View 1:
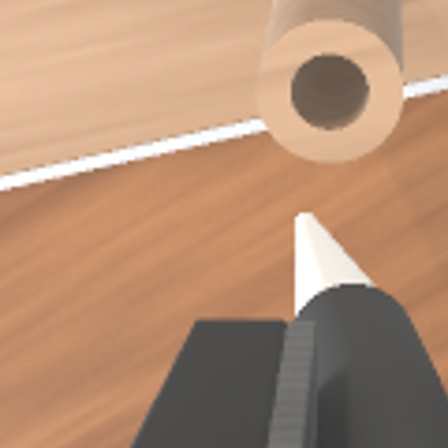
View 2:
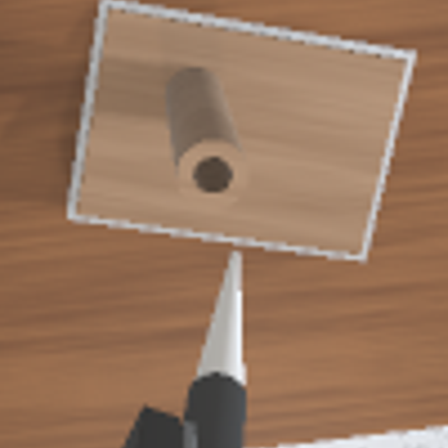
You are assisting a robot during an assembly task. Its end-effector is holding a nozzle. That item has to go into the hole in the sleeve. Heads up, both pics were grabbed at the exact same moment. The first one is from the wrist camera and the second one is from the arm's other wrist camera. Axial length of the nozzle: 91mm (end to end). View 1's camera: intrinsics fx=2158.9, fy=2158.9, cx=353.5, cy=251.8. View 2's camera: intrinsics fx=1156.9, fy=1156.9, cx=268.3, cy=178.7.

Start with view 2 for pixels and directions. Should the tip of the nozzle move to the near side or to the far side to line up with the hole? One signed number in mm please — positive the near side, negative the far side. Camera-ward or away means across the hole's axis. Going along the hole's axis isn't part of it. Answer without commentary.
1

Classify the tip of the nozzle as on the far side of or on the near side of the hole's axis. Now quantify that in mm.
1 mm to the far side

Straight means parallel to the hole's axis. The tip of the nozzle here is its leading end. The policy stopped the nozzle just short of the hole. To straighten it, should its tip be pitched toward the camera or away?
Its tip should be pitched away from the camera.

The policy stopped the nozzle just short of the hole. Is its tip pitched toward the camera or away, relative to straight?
Its tip is pitched toward the camera.

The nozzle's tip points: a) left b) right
b

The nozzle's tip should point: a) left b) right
a

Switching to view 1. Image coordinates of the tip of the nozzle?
(305, 220)

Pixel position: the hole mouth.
(329, 92)

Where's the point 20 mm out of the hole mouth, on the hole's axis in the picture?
(324, 144)

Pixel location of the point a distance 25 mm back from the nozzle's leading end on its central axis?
(327, 279)

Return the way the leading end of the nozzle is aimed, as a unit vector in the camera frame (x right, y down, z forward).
[-0.09, -0.21, 0.97]

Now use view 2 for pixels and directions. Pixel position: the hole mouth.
(212, 175)

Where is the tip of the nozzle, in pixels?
(235, 255)

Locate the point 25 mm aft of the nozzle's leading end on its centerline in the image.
(226, 323)

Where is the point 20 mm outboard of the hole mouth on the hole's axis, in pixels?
(220, 206)

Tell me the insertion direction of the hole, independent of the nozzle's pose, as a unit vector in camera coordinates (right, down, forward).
[-0.12, -0.33, 0.94]

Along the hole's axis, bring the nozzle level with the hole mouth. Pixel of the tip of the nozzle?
(216, 178)

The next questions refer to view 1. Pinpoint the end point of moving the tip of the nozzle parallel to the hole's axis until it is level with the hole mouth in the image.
(319, 89)

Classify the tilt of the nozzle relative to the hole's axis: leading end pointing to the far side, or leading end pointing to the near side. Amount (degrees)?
8.6° to the far side

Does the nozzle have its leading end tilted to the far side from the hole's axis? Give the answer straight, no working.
Yes

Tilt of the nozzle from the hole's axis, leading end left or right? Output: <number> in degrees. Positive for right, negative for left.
-5.2

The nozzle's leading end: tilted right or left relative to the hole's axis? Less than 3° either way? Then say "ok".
Left
